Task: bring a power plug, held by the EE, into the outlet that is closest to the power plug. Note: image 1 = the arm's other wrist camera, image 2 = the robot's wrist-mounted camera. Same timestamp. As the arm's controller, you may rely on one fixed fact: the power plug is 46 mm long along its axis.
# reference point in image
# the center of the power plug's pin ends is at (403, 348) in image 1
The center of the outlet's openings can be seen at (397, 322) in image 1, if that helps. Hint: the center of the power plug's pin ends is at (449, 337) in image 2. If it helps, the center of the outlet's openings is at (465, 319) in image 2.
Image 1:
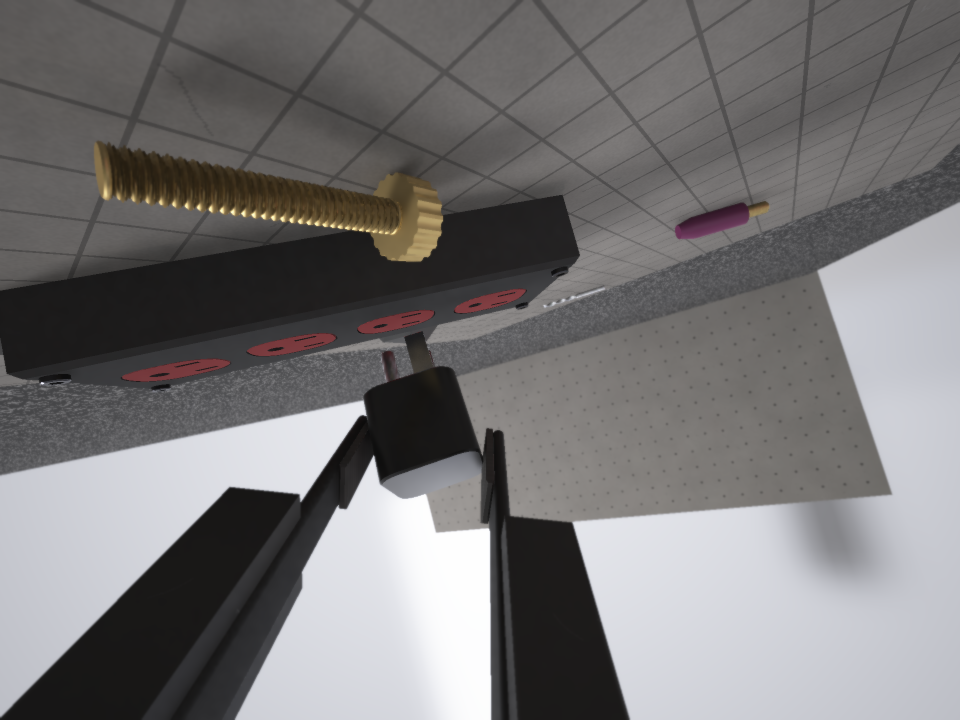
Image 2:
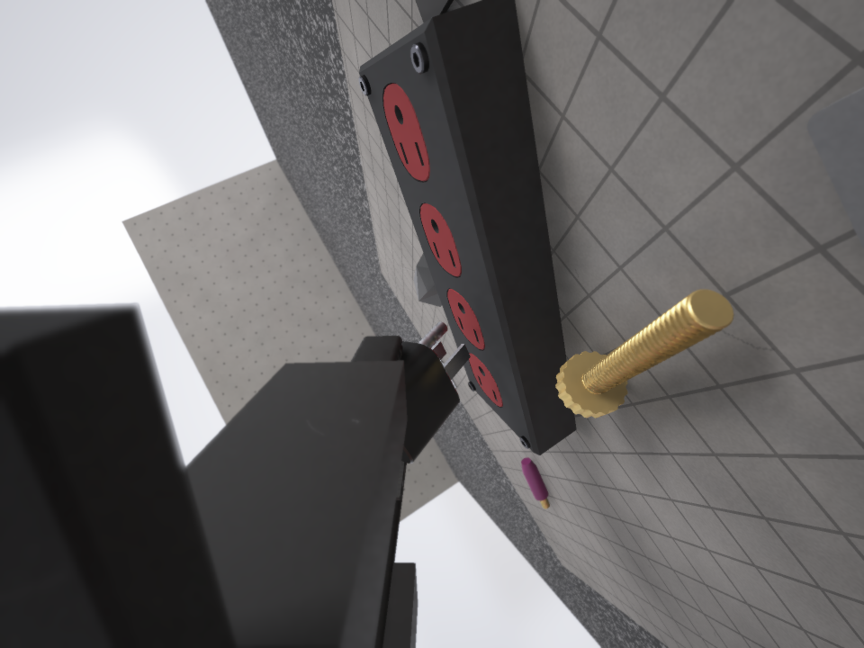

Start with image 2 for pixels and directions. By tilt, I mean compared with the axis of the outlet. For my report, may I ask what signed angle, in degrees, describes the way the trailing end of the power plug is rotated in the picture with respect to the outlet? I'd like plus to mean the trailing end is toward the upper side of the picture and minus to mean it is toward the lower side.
-15°
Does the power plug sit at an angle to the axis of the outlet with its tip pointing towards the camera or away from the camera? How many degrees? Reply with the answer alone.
away, 21 degrees
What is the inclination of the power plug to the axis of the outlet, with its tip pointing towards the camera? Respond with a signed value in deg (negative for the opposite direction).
-21
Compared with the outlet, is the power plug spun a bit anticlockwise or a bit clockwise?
anticlockwise
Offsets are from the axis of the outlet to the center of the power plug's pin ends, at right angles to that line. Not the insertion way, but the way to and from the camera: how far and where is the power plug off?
4 mm too close to the camera
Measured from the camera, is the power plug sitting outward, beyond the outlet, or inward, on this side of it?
Inward
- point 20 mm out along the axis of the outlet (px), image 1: (410, 376)
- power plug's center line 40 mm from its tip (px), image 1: (432, 458)
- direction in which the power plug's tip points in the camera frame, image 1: [-0.31, -0.82, 0.48]
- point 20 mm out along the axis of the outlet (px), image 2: (422, 344)
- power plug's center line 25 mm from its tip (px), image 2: (408, 382)
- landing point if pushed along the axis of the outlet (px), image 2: (471, 324)
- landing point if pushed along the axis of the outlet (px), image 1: (396, 319)
